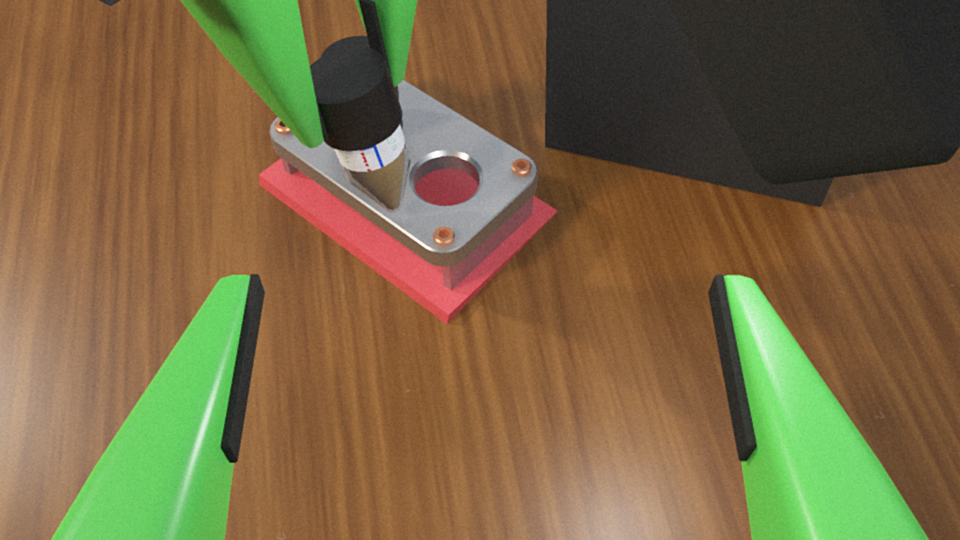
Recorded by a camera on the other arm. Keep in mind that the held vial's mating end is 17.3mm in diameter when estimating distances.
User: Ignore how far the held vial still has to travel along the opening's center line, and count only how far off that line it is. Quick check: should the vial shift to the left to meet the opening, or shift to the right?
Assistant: It should shift to the right.

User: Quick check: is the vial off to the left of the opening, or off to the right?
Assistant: It's off to the left.

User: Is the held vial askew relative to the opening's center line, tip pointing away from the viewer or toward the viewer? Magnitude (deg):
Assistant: Toward, 5 deg

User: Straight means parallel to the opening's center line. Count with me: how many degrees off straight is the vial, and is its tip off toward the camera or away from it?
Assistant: 5 degrees, toward the camera.

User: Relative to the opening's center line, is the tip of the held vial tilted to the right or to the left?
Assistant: Right

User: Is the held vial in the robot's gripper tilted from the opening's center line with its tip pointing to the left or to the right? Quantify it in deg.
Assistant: Right, 10 deg

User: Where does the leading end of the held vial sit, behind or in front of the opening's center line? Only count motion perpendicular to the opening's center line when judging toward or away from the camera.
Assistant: In front

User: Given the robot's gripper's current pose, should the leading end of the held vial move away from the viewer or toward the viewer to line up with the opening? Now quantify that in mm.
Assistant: Away, 13.3 mm

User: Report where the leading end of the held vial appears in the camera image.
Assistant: (394, 206)

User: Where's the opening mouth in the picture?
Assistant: (446, 177)

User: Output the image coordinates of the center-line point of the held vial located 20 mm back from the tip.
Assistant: (373, 153)

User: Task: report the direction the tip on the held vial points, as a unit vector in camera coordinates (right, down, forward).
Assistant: [0.18, 0.64, 0.75]

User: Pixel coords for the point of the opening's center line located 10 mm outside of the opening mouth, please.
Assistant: (445, 153)

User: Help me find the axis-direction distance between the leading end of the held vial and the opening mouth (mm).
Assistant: 4.8 mm

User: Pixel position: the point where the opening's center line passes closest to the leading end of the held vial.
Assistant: (445, 166)

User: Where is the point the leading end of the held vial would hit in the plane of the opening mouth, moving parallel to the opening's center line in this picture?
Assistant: (395, 218)

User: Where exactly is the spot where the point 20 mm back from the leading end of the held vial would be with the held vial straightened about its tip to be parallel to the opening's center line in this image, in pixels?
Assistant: (387, 155)
